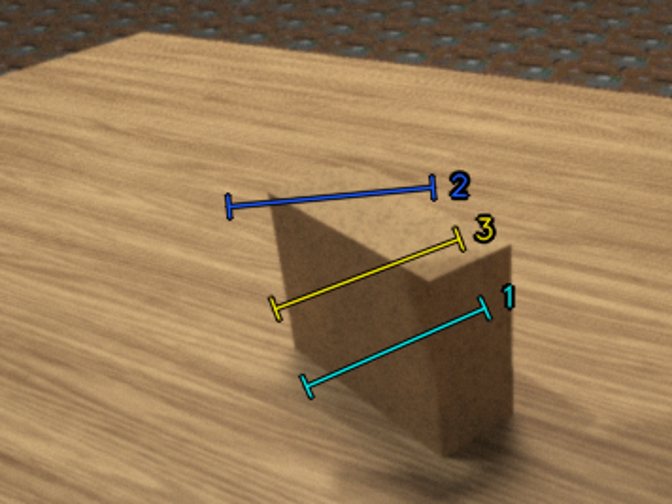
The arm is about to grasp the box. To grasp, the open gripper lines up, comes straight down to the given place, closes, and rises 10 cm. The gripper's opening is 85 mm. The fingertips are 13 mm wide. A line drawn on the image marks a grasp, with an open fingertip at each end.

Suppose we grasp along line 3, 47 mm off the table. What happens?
It's held firmly, and lifts cleanly.
